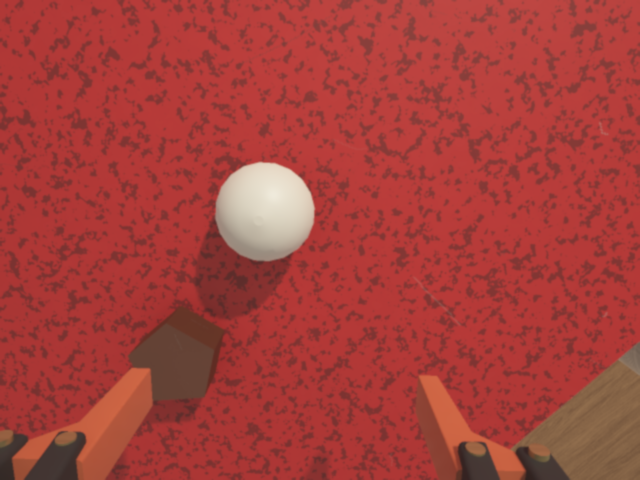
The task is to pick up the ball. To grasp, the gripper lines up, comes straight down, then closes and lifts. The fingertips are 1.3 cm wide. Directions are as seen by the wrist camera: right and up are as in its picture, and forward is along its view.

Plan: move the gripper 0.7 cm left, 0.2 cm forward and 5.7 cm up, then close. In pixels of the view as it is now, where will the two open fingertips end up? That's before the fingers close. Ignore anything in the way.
(131, 210) and (392, 217)

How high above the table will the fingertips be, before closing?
4.3 cm

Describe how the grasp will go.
The fingers miss it, and close on air.
